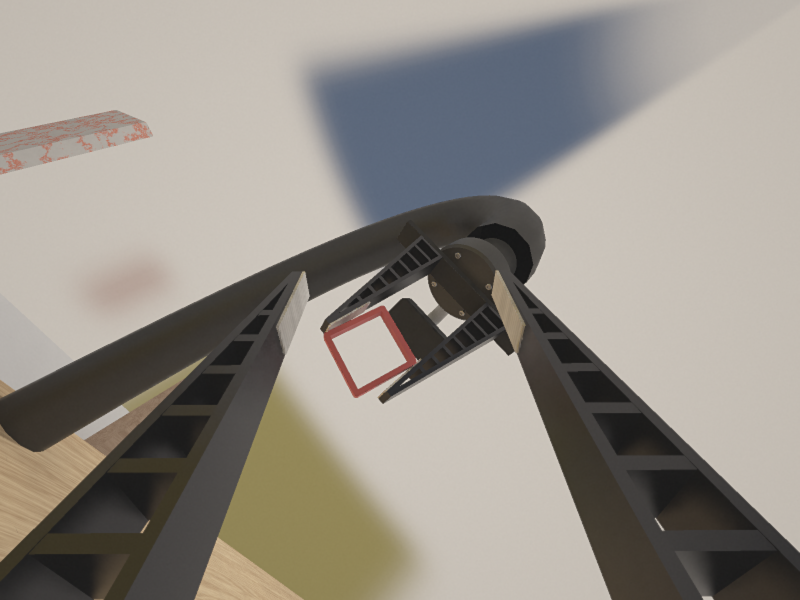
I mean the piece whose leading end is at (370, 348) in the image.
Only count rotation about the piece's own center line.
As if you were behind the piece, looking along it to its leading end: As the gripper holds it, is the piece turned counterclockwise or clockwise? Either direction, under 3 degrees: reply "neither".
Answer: Counterclockwise
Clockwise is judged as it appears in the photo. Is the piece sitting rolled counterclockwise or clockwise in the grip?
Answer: Clockwise
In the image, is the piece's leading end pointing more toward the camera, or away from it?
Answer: Toward
